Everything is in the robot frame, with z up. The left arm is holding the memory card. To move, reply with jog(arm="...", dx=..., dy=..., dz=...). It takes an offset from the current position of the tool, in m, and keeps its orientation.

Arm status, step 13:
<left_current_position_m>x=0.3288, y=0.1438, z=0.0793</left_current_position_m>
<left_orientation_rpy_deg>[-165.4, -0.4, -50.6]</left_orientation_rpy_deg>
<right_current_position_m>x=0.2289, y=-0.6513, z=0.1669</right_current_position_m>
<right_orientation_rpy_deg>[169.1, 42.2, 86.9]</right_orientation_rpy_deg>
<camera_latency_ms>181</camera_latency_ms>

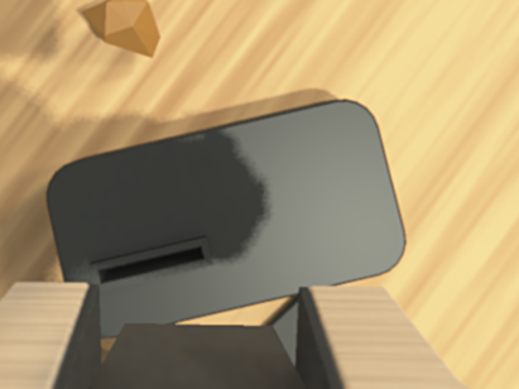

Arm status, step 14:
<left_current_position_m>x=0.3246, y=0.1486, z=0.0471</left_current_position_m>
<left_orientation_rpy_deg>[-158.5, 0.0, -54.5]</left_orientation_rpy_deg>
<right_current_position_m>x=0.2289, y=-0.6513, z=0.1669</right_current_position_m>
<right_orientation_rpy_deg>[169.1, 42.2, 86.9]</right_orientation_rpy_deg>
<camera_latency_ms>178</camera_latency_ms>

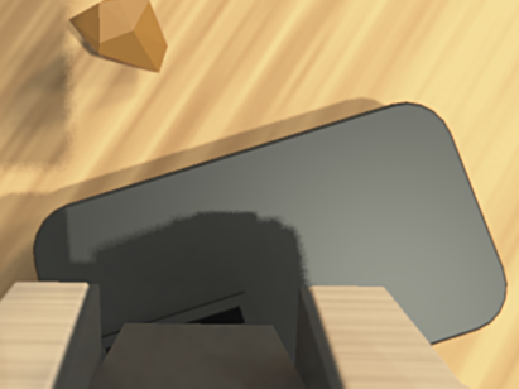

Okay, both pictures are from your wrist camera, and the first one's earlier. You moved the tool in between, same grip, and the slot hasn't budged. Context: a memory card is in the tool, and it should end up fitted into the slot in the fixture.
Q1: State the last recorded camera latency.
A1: 178 ms
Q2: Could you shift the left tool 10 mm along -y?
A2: jog(arm="left", dx=0.0000, dy=-0.0100, dz=0.0000)
